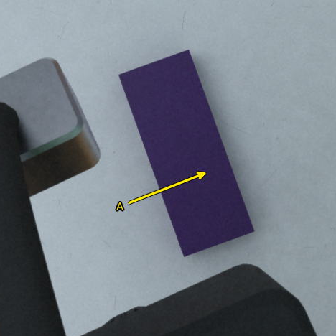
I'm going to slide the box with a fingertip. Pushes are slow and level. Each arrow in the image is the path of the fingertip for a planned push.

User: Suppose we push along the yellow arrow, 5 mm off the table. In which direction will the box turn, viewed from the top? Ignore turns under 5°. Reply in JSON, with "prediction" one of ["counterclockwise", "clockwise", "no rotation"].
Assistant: {"prediction": "counterclockwise"}

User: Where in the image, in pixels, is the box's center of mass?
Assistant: (185, 153)

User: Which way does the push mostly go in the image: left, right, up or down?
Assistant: right

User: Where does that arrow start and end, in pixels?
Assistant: From (129, 202) to (204, 173)
